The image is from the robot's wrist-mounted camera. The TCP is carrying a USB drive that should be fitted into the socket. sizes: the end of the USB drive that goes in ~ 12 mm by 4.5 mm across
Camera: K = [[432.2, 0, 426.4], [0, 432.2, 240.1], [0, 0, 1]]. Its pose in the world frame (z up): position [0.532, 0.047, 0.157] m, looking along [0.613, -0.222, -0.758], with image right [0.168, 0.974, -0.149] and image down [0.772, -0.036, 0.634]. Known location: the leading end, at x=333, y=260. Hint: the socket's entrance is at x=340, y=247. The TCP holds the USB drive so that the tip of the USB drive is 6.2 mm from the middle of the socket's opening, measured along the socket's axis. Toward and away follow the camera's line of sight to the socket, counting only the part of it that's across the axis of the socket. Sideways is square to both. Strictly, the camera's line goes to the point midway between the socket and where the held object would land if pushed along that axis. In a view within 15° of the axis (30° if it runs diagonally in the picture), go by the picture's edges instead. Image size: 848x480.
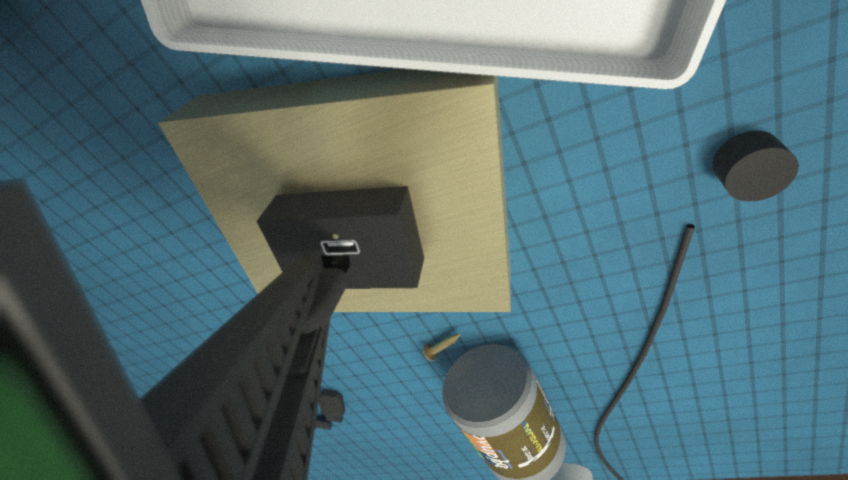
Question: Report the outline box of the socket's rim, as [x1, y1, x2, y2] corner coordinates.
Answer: [322, 241, 358, 253]
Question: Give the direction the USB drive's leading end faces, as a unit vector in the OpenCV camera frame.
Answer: [0.13, -0.46, 0.88]
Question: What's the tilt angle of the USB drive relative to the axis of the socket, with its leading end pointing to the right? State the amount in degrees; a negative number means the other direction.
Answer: 4
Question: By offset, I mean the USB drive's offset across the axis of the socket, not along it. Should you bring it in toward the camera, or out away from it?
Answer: In toward the camera
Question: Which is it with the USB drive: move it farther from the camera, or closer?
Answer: Move it closer to the camera, 0.8 mm.
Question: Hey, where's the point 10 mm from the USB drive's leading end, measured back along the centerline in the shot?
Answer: x=324, y=275
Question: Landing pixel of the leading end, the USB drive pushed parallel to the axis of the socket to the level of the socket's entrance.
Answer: x=339, y=248
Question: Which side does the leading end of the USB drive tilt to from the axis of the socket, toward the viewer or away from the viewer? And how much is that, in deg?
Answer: away, 11°
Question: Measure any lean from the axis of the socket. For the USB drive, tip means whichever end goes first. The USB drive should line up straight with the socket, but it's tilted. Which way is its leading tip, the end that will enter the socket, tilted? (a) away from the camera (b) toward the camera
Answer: a
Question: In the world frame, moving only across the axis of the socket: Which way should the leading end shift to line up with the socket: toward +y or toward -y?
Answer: +y
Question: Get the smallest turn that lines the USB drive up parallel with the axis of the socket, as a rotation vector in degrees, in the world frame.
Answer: [3, 12, 0]
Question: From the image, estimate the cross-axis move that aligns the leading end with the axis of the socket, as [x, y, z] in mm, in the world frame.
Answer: [-0.6, 0.7, 0.0]
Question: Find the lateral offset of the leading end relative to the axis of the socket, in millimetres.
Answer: 0.9 mm
